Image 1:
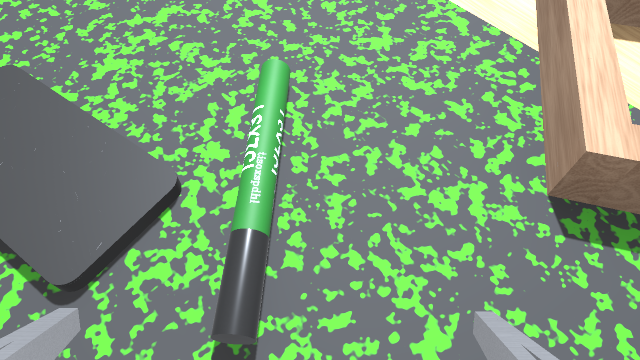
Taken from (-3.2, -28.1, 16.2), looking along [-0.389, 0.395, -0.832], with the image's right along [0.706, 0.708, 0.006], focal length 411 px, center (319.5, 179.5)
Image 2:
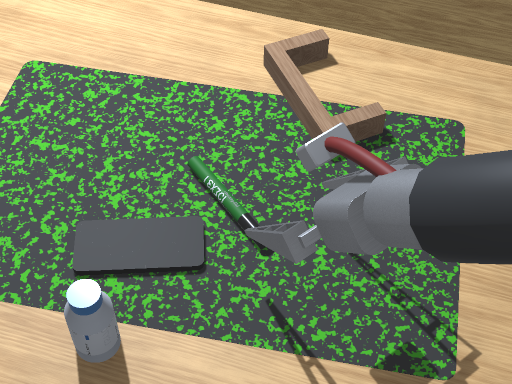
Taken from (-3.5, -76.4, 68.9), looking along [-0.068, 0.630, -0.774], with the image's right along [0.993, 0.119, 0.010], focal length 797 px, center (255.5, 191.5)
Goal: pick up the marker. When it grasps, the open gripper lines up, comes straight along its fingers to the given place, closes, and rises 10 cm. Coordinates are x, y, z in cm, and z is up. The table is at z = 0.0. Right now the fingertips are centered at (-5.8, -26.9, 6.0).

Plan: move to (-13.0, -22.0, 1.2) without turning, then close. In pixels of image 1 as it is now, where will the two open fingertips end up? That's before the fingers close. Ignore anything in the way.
(155, 154) and (364, 156)

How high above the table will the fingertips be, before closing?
1.2 cm

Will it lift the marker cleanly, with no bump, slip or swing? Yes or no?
Yes

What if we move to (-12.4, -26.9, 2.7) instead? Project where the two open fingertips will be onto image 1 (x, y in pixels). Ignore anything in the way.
(37, 214) and (292, 216)

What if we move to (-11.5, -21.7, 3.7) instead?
(161, 134) and (403, 136)

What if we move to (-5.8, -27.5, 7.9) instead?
(6, 312) and (489, 316)
